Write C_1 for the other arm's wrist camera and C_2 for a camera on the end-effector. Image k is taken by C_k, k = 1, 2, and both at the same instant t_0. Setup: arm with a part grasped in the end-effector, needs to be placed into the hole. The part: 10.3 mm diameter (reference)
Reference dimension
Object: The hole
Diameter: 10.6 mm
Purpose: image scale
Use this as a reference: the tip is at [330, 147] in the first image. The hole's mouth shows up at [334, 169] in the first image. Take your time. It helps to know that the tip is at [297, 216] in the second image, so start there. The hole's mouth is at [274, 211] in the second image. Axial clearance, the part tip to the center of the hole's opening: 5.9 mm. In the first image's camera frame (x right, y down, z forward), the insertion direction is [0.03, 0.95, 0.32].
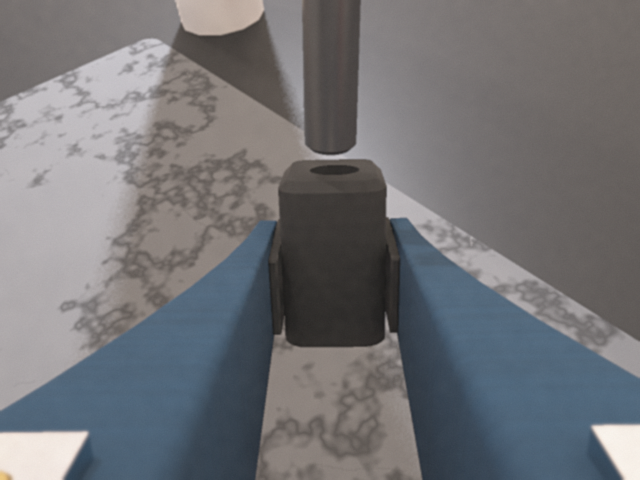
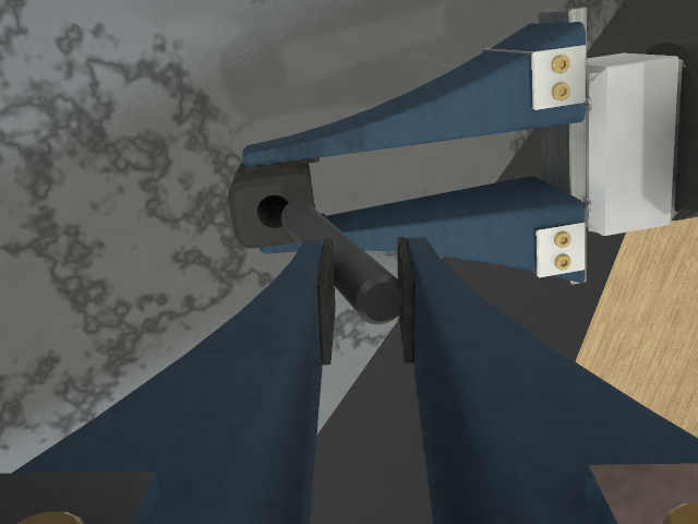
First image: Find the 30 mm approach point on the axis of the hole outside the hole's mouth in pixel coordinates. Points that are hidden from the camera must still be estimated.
[331, 18]
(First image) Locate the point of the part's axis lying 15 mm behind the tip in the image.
[330, 71]
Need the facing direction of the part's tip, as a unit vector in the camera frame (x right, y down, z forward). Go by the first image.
[0.00, 0.86, 0.51]
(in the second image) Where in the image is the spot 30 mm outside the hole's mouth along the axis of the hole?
[271, 242]
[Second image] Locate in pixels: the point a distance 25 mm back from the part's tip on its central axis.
[317, 236]
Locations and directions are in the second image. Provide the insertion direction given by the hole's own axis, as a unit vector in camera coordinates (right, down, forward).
[-0.09, -0.34, 0.94]
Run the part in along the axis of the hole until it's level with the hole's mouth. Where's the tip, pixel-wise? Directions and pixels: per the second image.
[297, 210]
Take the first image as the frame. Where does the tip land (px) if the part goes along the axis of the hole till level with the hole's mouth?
[331, 177]
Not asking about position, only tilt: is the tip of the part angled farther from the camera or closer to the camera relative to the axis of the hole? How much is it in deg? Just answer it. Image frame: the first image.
12 deg farther
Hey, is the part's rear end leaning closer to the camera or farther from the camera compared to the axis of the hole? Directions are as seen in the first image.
Closer
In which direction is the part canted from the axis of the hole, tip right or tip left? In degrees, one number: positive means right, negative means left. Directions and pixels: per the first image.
-1
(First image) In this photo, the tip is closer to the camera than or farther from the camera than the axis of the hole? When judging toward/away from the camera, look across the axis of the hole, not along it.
Closer
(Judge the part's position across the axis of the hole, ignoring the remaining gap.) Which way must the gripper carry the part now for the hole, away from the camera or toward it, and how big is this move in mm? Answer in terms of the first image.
Away from the camera, 7.0 mm.
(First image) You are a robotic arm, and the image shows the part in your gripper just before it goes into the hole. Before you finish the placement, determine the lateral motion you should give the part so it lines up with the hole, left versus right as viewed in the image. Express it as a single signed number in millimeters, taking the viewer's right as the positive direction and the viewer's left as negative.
+0.8 mm
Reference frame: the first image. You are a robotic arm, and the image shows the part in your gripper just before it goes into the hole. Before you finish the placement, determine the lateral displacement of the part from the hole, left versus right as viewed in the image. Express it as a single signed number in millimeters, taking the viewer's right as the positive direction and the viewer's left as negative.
-0.8 mm
